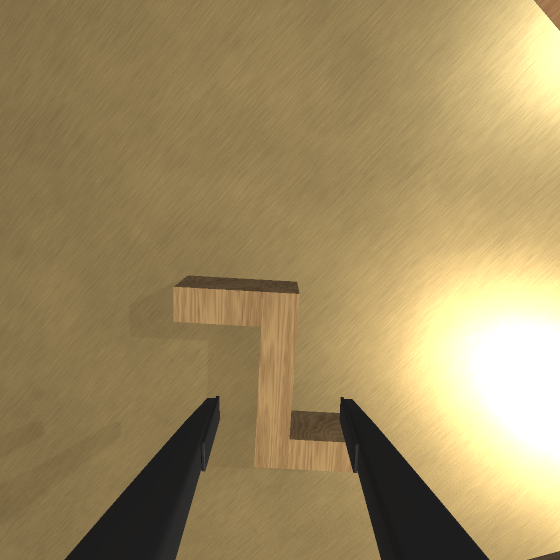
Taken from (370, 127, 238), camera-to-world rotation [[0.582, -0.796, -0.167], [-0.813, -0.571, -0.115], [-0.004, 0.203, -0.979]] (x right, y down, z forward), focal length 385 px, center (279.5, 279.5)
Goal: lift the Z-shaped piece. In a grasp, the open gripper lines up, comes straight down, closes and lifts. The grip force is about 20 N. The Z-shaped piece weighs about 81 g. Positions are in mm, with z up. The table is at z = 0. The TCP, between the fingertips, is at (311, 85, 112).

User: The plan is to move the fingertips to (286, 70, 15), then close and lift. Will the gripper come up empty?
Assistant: No
